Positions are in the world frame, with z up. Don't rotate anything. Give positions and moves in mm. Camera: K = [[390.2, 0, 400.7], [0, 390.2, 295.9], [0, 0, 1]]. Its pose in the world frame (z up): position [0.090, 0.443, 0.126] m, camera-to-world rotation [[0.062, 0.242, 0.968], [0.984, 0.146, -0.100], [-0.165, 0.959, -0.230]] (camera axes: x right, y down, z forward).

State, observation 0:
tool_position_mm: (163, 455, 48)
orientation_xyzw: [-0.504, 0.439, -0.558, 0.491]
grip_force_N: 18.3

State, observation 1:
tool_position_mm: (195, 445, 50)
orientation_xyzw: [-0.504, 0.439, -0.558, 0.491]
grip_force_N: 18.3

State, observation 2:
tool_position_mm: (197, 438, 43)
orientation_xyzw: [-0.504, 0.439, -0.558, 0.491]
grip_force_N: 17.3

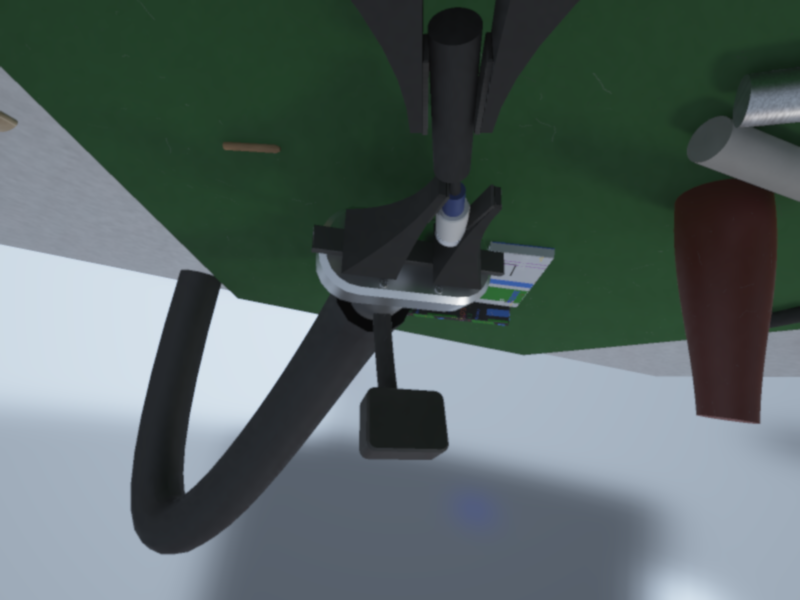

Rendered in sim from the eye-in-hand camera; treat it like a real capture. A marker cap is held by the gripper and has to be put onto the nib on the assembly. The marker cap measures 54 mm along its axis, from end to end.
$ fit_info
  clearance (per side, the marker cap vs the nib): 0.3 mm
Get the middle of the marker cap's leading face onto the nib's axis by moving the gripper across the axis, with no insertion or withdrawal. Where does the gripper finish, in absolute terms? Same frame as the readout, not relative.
(197, 440, 43)

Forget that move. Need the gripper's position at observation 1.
(195, 445, 50)
